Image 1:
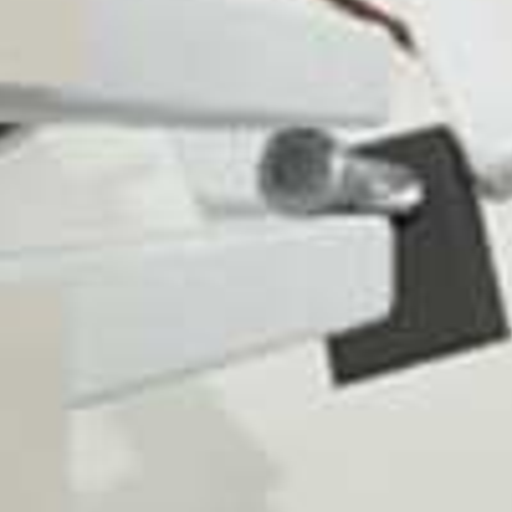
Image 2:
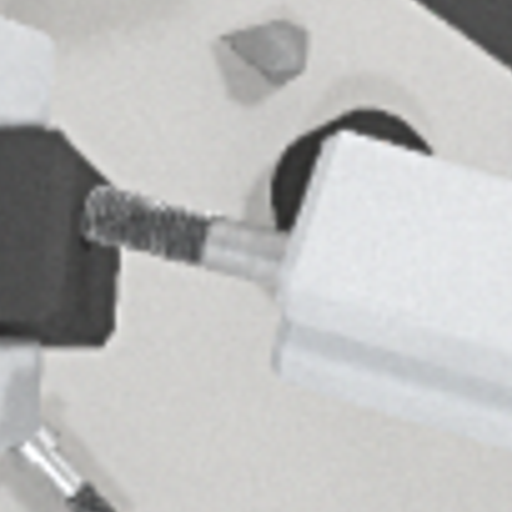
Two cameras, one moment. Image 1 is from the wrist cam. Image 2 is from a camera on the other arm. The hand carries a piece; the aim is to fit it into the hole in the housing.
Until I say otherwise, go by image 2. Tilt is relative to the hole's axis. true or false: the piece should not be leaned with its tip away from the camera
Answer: true
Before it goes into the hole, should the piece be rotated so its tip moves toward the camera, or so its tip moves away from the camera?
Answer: It should be rotated so its tip moves toward the camera.
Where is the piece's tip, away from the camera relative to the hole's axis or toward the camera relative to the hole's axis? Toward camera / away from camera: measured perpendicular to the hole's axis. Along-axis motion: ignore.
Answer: toward
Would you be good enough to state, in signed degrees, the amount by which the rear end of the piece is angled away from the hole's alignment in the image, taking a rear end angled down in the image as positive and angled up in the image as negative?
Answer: +12.7°
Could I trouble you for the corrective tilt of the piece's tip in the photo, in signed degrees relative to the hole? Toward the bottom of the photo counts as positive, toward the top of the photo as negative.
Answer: +12.7°
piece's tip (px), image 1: (398, 191)
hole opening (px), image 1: (394, 204)
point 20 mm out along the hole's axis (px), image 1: (365, 189)
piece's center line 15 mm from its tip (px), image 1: (344, 180)
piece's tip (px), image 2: (92, 211)
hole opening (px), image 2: (87, 220)
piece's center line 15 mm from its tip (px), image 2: (227, 246)
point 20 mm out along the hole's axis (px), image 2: (275, 225)
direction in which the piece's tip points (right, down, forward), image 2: [-0.97, -0.23, 0.11]
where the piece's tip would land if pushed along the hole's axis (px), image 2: (85, 211)
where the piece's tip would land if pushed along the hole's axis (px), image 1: (398, 191)
